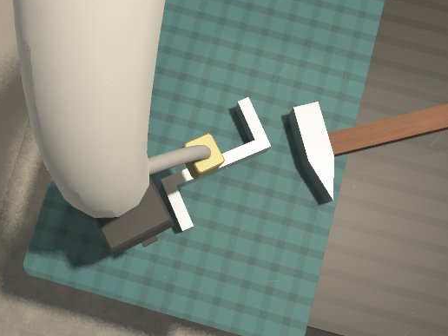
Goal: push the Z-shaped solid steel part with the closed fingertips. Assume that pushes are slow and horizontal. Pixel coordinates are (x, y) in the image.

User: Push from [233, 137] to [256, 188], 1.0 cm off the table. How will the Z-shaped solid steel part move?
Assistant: It slides, and turns clockwise by about 35° (seen from above).
